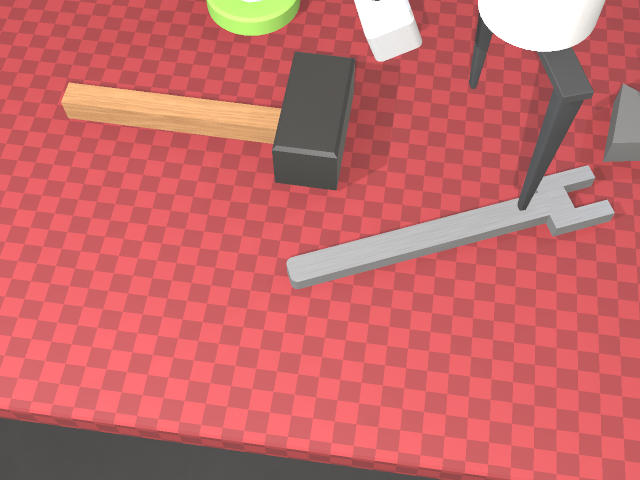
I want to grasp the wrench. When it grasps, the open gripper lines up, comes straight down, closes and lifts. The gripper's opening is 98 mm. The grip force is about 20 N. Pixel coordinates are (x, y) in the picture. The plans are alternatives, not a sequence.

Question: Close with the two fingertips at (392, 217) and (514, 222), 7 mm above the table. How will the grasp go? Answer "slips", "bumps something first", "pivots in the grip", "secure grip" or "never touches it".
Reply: bumps something first

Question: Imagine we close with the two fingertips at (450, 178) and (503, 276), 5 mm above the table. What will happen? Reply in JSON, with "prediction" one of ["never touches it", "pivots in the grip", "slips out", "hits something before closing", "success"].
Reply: {"prediction": "success"}

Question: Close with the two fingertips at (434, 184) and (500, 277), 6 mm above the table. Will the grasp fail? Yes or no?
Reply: No

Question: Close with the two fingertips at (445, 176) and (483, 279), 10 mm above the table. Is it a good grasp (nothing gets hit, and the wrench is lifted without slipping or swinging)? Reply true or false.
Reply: true

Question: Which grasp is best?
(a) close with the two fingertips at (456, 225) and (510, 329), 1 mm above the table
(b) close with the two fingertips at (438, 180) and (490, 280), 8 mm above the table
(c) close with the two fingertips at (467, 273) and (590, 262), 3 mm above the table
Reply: (b)

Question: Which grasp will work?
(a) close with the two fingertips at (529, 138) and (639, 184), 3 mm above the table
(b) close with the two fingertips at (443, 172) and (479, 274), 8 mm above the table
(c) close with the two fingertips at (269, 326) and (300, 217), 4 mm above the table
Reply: (b)
